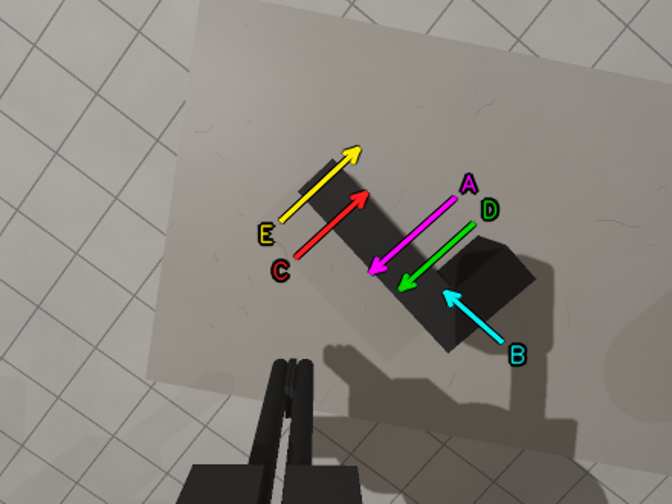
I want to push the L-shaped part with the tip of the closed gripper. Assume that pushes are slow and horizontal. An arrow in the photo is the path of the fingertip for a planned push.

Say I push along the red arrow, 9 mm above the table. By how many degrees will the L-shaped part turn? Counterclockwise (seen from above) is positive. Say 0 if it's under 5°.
-26
